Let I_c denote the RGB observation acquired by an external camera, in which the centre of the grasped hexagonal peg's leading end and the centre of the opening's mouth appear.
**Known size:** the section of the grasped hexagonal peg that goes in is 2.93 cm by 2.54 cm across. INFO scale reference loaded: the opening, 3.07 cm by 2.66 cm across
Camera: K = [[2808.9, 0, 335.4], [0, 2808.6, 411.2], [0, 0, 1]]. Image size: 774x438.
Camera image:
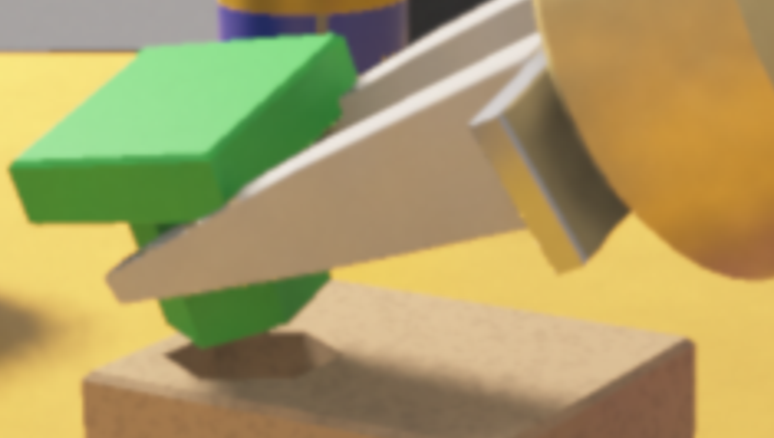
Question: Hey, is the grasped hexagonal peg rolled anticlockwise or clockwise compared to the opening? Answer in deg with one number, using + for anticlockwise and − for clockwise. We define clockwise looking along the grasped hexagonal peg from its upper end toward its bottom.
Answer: 0.4

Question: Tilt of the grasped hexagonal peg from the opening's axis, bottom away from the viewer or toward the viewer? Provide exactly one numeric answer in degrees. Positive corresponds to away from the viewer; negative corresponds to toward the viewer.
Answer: 8.8

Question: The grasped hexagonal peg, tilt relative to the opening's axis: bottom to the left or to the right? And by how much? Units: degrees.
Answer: Right, 16.5°

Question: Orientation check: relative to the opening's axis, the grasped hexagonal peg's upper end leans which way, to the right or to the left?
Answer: Left
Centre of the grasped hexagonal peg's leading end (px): [249, 301]
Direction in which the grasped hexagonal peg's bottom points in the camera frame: [0.30, 0.84, 0.45]
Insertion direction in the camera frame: [0.02, 0.95, 0.32]
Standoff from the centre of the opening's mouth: 9 mm
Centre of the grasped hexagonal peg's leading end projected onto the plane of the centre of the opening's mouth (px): [250, 353]
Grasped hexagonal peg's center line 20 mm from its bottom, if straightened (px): [244, 184]
